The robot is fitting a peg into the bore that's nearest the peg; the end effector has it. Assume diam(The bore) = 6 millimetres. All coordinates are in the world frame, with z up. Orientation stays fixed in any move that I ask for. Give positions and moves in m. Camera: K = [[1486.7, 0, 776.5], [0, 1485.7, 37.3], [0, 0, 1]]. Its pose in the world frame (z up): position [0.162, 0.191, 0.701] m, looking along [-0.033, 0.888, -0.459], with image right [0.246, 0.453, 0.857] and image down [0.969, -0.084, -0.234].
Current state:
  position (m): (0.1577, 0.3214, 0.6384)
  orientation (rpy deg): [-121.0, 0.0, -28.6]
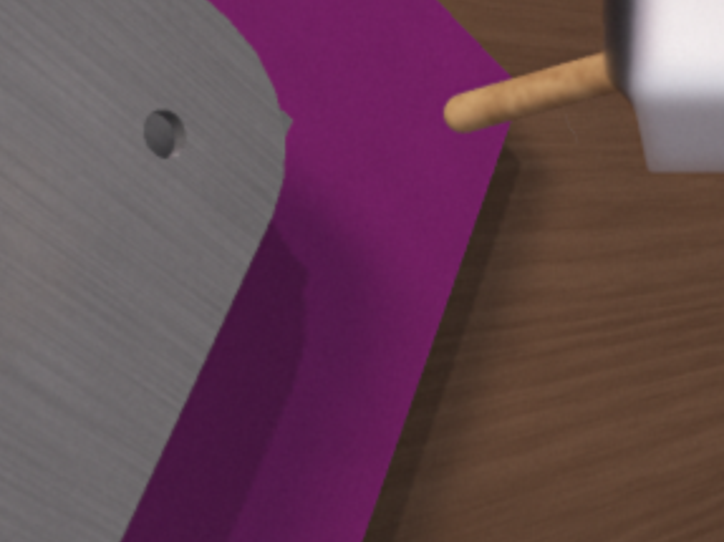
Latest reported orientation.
[-121.0, 0.0, -28.6]
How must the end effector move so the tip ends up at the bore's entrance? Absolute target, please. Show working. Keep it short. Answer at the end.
Now at (0.1577, 0.3214, 0.6384)
Move by (-0.0069, -0.0060, -0.0374)
x: 0.1577 - 0.0069 = 0.1508
y: 0.3214 - 0.0060 = 0.3154
z: 0.6384 - 0.0374 = 0.6010
Final answer: (0.1508, 0.3154, 0.6010)
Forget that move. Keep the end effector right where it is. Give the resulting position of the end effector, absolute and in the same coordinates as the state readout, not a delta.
(0.1577, 0.3214, 0.6384)
